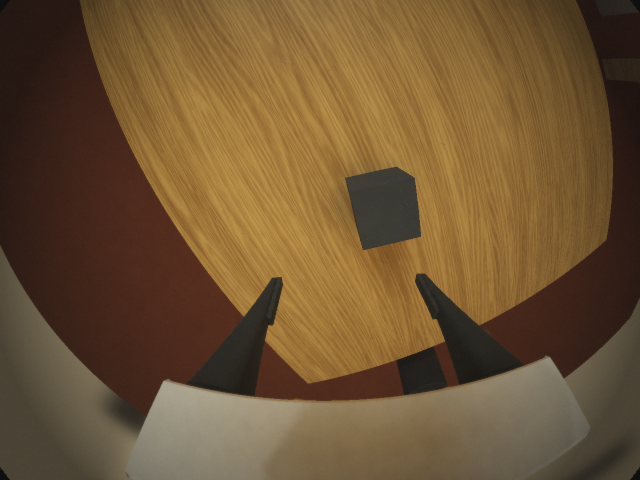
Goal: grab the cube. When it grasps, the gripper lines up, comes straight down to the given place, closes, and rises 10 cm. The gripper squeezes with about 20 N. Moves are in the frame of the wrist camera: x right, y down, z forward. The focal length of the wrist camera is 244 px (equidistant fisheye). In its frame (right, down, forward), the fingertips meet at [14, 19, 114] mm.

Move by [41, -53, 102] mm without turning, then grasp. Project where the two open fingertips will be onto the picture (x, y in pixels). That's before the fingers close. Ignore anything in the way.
[346, 202] and [414, 202]

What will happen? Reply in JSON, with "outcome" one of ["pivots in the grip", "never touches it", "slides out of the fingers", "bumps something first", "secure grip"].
{"outcome": "secure grip"}

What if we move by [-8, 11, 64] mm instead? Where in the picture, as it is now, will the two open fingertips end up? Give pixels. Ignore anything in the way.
[285, 280] and [372, 279]

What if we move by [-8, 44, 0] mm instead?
[271, 361] and [395, 359]
